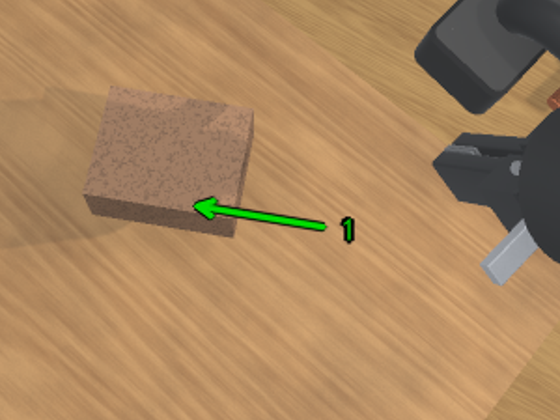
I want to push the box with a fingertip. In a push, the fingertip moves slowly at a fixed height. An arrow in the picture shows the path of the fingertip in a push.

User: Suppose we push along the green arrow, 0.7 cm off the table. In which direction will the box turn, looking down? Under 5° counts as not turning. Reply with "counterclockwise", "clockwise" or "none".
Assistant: clockwise
